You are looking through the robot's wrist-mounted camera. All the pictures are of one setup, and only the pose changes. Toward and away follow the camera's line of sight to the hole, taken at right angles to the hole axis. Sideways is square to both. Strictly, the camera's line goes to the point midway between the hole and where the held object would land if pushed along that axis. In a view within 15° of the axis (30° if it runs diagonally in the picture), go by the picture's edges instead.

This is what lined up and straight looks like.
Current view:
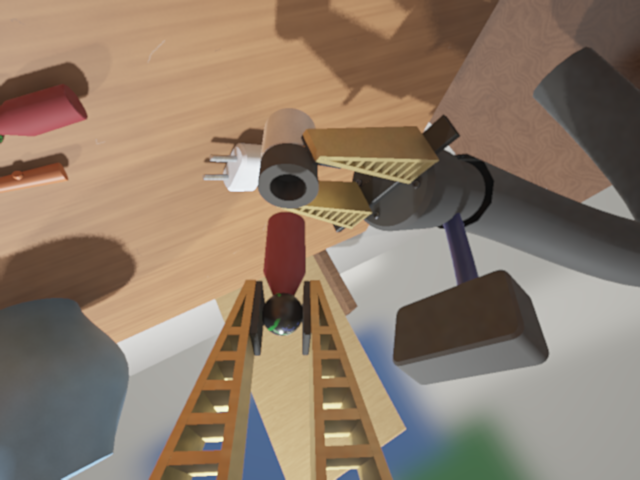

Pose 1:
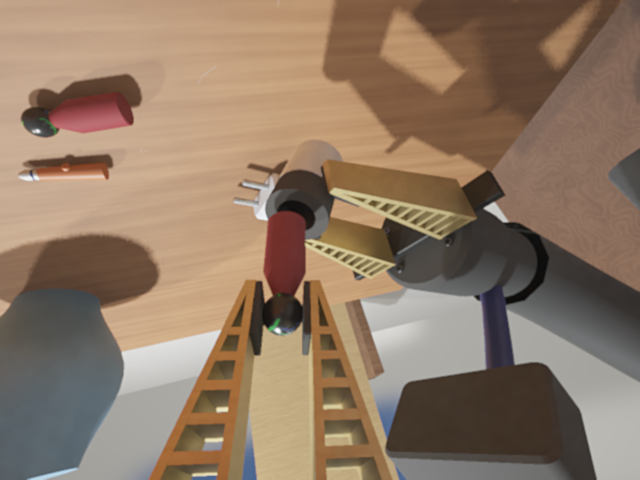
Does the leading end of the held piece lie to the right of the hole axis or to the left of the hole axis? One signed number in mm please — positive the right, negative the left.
-2
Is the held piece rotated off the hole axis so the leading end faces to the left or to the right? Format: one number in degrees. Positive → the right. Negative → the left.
-16
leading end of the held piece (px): (286, 223)
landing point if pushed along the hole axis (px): (289, 216)
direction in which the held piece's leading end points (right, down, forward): [-0.03, -0.81, 0.59]
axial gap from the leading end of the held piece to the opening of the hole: 4 mm

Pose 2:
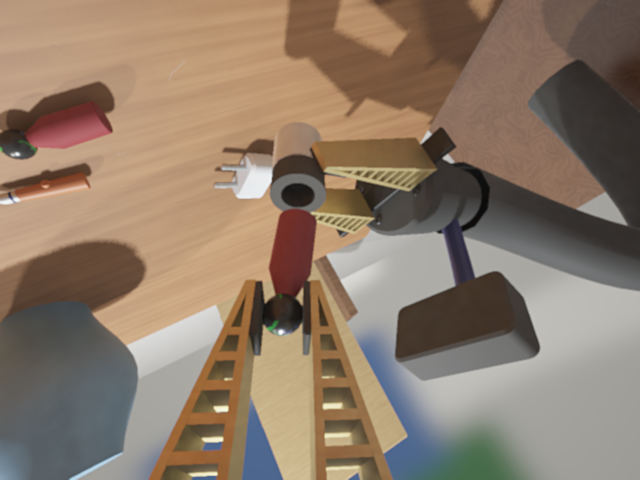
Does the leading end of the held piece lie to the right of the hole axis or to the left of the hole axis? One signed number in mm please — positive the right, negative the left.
0
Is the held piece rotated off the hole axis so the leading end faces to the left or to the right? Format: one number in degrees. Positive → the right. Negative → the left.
7
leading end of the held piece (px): (298, 219)
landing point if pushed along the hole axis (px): (298, 176)
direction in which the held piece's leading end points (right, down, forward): [0.09, -0.85, 0.52]
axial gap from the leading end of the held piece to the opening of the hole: 26 mm

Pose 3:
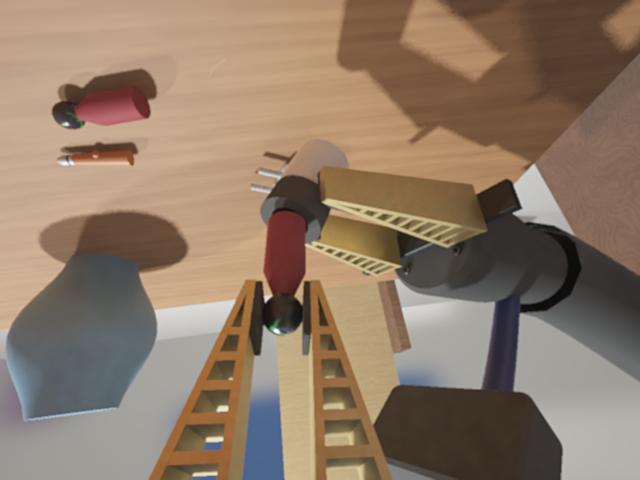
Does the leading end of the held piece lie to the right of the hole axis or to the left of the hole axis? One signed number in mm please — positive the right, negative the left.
-1
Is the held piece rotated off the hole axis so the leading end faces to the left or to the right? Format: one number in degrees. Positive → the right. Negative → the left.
-21
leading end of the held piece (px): (286, 223)
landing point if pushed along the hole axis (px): (289, 218)
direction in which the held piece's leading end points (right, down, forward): [-0.03, -0.81, 0.59]
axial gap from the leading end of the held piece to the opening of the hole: 3 mm

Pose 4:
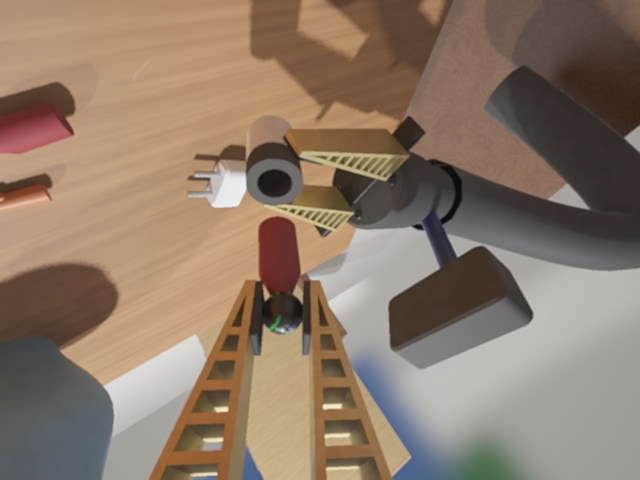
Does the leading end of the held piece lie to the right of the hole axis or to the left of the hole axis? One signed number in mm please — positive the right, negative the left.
0
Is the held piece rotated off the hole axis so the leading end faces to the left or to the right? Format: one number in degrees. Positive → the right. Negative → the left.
0
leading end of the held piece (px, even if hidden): (277, 229)
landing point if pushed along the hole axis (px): (274, 187)
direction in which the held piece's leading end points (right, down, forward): [-0.14, -0.73, 0.67]
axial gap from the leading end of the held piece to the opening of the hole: 28 mm

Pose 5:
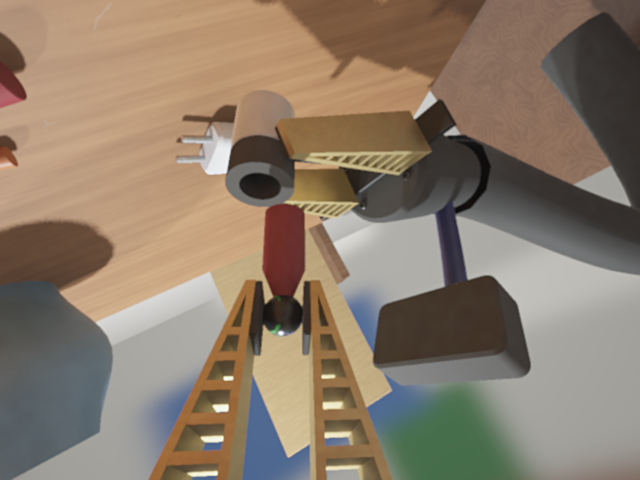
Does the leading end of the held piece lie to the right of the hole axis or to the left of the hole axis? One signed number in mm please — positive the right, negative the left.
10
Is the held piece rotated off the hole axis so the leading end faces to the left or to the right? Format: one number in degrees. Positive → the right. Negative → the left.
-1
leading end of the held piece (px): (285, 212)
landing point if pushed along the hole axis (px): (286, 189)
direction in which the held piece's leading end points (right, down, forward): [-0.03, -0.92, 0.40]
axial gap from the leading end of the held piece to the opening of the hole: 11 mm
